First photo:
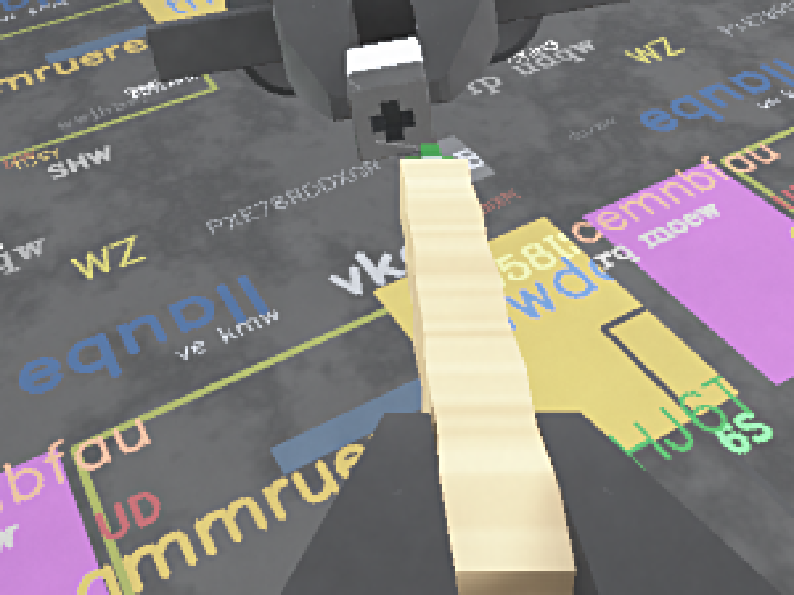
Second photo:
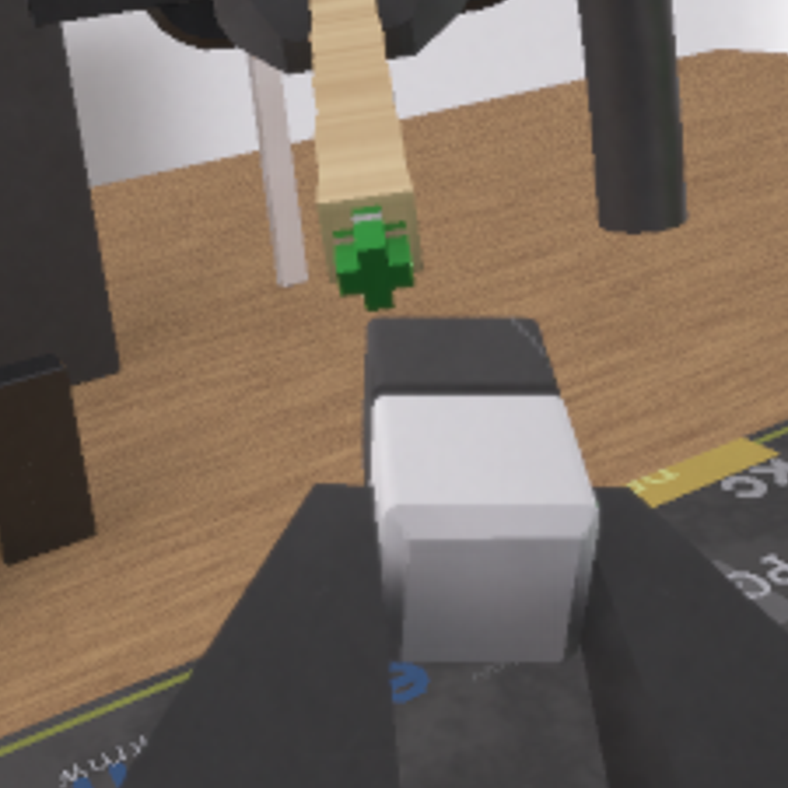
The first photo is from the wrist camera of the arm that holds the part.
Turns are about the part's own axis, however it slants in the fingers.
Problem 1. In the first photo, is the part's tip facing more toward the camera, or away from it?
Away
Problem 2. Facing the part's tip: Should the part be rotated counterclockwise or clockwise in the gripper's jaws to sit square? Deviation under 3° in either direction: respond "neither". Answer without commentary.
neither
